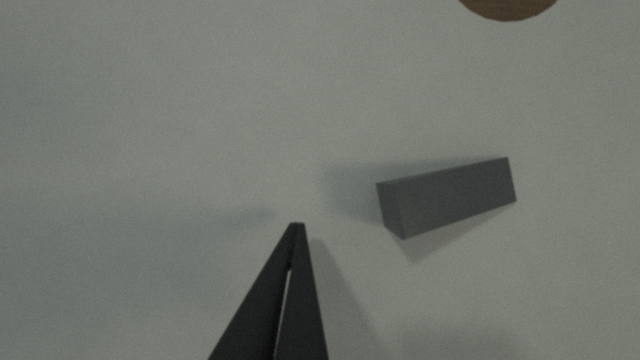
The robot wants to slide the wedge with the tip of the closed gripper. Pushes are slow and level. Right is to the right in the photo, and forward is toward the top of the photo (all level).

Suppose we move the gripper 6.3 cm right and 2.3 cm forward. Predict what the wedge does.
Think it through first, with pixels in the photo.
The push goes from [297, 225] to [411, 185].
In the photo, it goes mostly right.
The center of mass is at [434, 196]. Projected to the push's height, it's at [440, 197].
The push's line passes above the center of mass.
Pushing right, above the center of mass, turns it clockwise.
Answer: It slides, and turns clockwise by about 5° (seen from above).

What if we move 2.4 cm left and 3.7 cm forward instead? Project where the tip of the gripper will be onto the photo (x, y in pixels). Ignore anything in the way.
[254, 159]

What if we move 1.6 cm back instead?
[297, 254]
